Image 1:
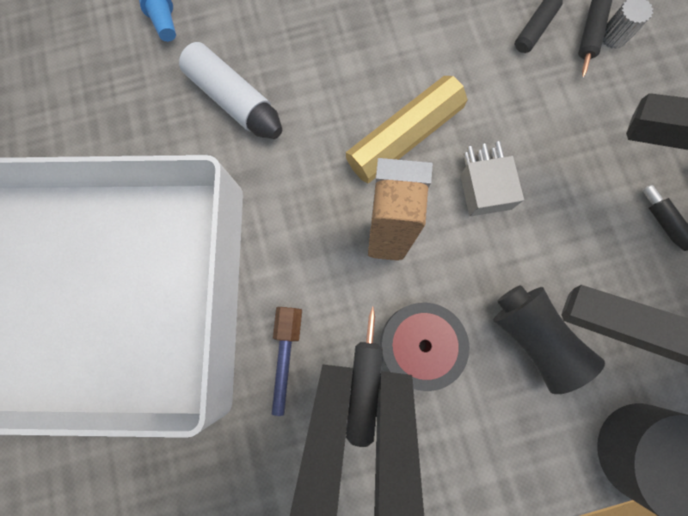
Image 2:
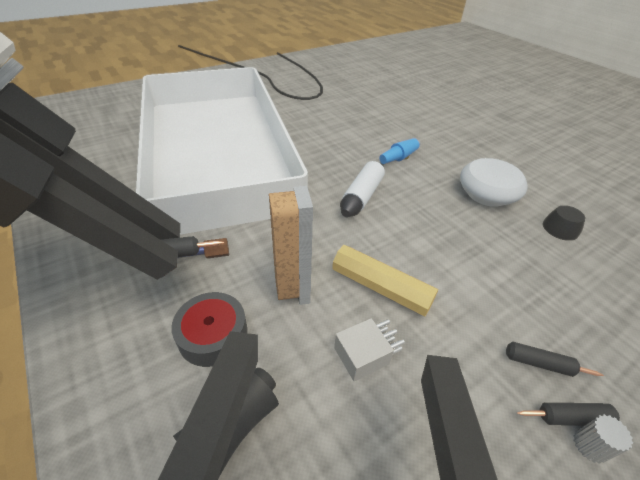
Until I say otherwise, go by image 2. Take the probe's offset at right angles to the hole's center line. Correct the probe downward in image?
Yes
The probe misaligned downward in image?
No
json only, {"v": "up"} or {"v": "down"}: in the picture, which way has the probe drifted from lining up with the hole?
{"v": "up"}
